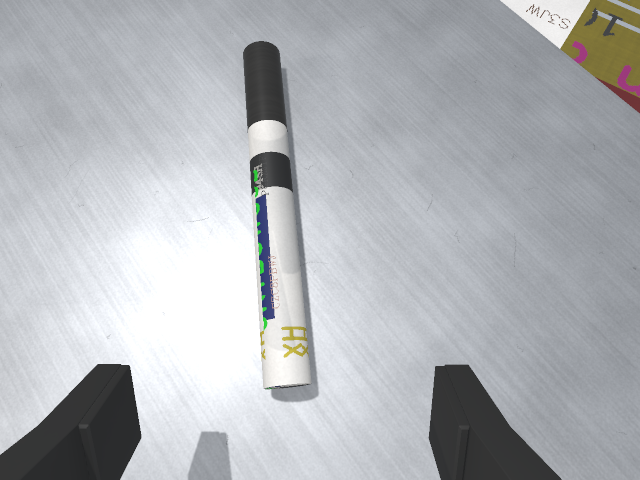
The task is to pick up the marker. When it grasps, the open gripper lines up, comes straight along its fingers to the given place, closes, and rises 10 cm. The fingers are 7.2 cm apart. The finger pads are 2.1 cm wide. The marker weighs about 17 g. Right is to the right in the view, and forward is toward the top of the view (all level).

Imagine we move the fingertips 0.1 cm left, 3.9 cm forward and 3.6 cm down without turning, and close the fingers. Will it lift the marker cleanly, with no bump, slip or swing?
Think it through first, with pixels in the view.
Open fingertips: (187, 287) and (394, 287)
Their height above the table: 1.3 cm
Way in: clear.
The fingers overlap it by 1.3 cm from their tips.
Width at the pads: 1.6 cm
Once gripped, the pads press on it about 10° from head-on.
Weight: about 17 g
Center of mass: (272, 196)
The pads can hold that.
Answer: Yes.

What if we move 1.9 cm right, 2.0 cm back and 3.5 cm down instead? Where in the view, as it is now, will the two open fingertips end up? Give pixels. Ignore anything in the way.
(233, 474) and (473, 475)
